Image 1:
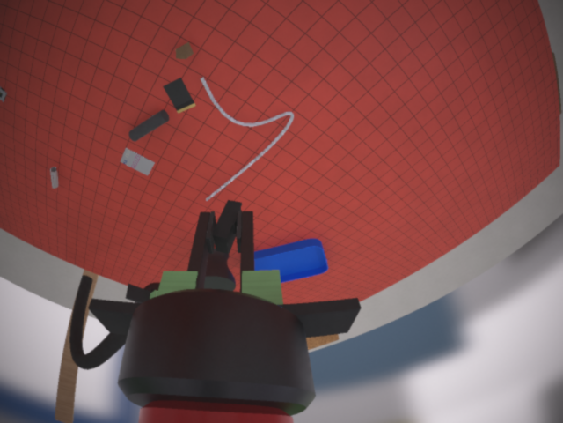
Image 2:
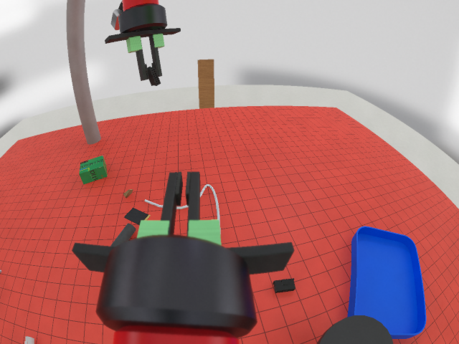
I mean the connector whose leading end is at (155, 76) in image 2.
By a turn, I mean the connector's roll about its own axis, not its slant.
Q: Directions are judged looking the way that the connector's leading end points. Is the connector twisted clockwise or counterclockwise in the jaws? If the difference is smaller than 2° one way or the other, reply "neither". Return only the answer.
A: clockwise

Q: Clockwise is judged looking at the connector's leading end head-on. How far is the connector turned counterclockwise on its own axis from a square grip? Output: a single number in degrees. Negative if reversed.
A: 16

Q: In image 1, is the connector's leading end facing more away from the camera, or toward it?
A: away
